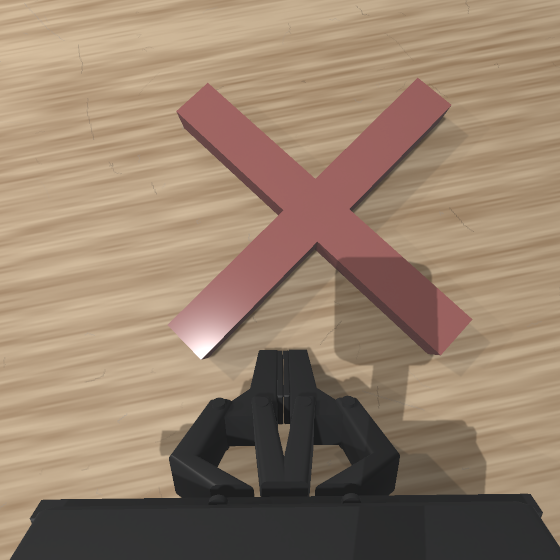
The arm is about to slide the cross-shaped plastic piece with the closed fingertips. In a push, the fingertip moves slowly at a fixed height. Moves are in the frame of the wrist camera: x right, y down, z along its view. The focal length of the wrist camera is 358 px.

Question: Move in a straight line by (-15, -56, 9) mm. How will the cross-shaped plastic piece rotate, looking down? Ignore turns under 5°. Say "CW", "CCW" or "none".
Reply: CW

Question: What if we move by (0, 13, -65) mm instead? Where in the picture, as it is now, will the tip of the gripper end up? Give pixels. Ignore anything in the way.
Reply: (285, 468)
